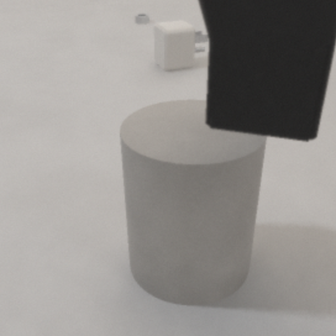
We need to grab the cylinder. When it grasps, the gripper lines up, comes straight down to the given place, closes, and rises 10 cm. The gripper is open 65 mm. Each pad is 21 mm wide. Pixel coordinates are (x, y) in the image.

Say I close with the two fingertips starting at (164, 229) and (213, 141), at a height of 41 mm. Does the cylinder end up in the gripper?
Yes.
